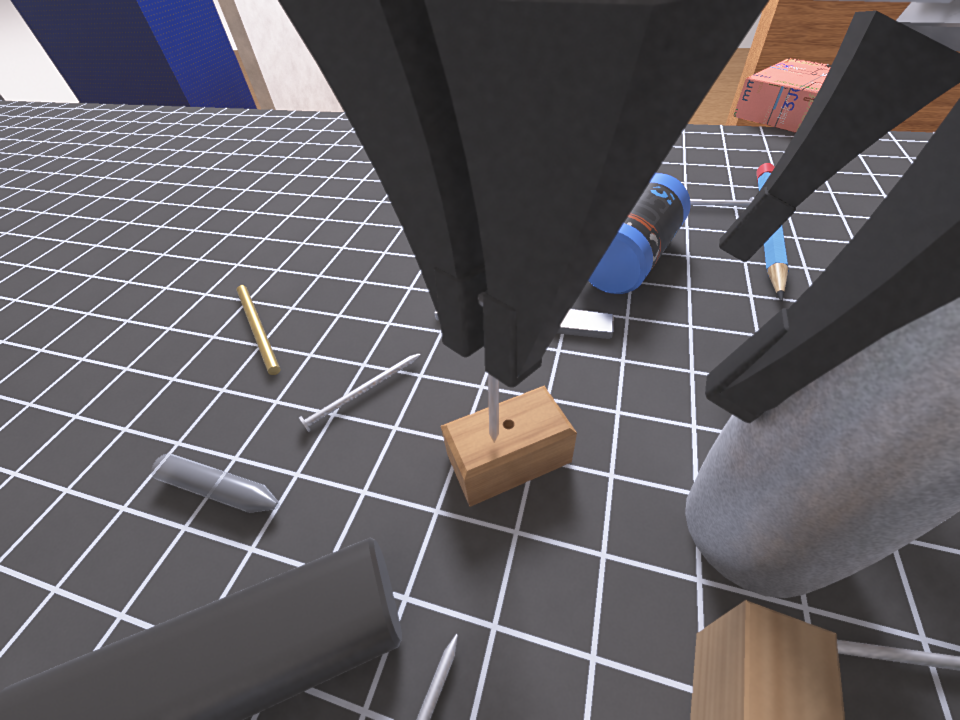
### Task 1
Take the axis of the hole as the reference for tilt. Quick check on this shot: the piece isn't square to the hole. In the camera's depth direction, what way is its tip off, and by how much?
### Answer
Toward the camera, 6°
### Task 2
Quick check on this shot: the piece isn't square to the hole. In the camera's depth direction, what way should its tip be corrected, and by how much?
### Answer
Away from the camera, 6°
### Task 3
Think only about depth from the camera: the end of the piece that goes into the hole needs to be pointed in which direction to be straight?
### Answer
Away from the camera
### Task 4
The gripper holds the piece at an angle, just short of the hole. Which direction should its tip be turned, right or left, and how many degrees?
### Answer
Right, 2 degrees
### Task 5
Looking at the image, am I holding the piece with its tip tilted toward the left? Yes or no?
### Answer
Yes
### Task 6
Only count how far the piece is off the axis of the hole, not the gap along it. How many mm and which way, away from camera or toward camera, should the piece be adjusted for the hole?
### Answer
7.1 mm away from the camera.
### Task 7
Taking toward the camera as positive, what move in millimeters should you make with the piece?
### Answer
-7.1 mm
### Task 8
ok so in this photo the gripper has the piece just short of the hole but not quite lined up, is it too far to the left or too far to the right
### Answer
too far to the left
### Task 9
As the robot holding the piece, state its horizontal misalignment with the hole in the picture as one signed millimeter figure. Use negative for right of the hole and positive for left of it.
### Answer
+4.8 mm
